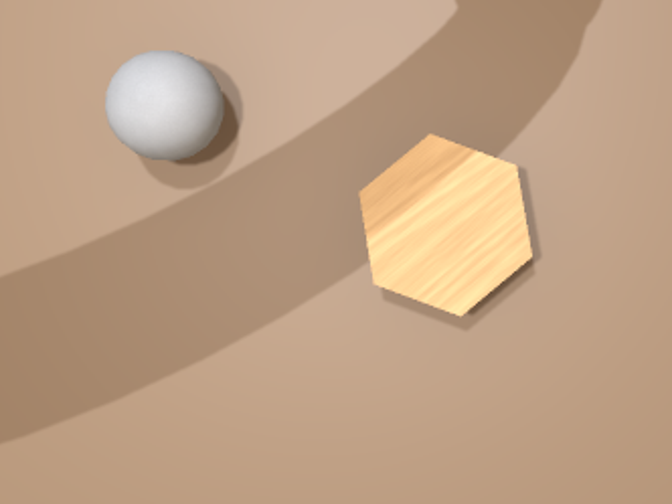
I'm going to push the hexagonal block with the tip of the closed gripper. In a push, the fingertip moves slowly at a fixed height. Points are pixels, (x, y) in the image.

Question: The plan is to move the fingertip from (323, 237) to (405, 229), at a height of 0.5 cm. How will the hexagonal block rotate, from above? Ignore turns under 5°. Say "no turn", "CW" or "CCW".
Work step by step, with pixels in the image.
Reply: In the image, it goes mostly right.
The center of mass is at (446, 224).
The push's line passes through the center of mass.
Pushing right, through the center of mass, slides it with almost no turn.
Answer: no turn
